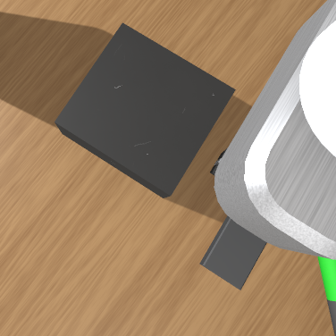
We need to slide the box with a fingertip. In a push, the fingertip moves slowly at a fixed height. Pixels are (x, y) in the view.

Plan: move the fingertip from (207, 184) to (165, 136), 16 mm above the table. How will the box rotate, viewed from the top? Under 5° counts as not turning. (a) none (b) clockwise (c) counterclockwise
a
